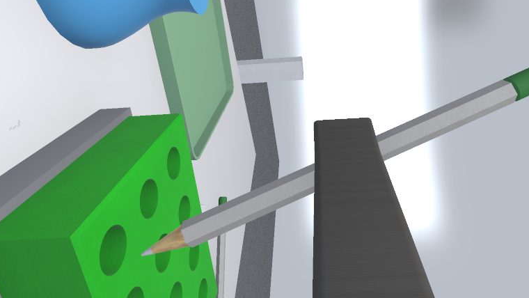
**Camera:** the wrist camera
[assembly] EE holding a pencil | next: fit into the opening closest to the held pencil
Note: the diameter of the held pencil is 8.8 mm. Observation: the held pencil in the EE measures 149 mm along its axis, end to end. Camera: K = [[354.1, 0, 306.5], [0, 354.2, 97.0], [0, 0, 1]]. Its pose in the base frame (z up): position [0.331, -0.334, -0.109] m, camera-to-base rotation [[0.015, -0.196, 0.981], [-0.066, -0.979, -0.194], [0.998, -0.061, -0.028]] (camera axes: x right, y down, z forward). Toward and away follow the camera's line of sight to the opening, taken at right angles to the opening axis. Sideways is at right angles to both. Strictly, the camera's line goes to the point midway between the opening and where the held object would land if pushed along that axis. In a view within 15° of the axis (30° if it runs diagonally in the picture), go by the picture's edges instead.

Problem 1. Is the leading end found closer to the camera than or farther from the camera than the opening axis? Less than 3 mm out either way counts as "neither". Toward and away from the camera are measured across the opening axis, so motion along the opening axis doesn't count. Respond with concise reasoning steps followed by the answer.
Leading end at (141, 254), opening at (113, 249)
Gap along the axis ≈ 9.8 mm
Pushed straight in, it lands at (111, 256)
Its miss has a component of 1.0 px closer to the camera
Scale that way ≈ 1.72 px/mm
Offset = 1.0 / 1.72 = 0.6 mm
Answer: neither
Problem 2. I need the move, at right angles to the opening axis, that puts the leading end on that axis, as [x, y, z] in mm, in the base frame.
[1.6, 1.3, 0.0]
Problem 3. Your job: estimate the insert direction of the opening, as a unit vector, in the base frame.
[0.00, 0.00, -1.00]
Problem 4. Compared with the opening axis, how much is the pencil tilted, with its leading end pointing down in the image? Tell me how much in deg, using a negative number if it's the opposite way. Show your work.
Leading end at (141, 254)
50 mm back along its center line: (285, 190)
If it were straight, that would be at (296, 247)
The difference has a component of 56.5 px up in the image
At about 3.25 px/mm, that's 56.5 / 3.25 = 17.4 mm
Its rear end leans asin(17.4 / 50) = 20° that way, so its leading end points down in the image
Answer: 20
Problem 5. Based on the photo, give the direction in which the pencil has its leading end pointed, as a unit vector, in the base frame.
[-0.16, -0.31, -0.94]
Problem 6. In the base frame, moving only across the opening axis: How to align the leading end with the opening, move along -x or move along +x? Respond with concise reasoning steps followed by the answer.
Move down in the image ≈ -2.0 mm, along [-0.55, -0.83, 0.00]
Move farther from the camera ≈ 0.6 mm, along [0.83, -0.55, 0.00]
x: -2.0 × -0.55 + 0.6 × 0.83 = 1.6 mm
Answer: +x
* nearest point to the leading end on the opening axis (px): (143, 248)
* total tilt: 20°
